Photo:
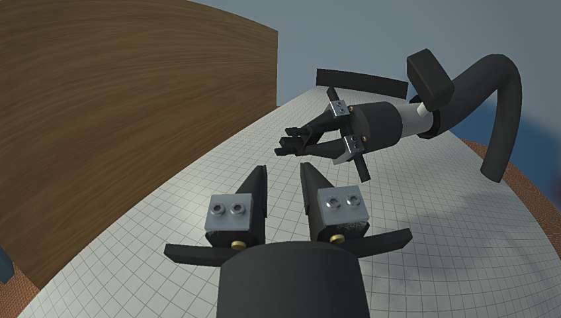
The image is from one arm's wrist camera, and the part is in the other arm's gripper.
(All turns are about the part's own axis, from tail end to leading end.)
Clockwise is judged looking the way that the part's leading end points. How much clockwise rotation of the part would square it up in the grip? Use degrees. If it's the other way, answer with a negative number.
-19.3
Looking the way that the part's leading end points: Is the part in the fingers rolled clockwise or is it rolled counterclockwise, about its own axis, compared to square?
Clockwise
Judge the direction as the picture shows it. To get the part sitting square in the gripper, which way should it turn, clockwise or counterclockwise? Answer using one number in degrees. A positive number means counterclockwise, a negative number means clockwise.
-19.3
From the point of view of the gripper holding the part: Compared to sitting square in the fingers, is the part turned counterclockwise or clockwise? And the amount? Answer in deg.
19.3° clockwise
